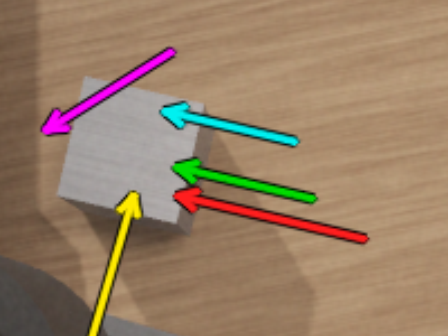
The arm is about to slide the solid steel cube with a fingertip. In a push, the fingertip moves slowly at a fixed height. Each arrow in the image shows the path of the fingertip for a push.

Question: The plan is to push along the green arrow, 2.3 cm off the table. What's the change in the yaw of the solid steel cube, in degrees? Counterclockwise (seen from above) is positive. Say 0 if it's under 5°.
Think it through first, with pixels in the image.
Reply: The push goes from (312, 198) to (177, 167).
In the image, it goes mostly left.
The center of mass is at (140, 160). Projected to the push's height, it's at (135, 155).
The push's line passes through the center of mass.
Pushing left, through the center of mass, slides it with almost no turn.
Answer: 0
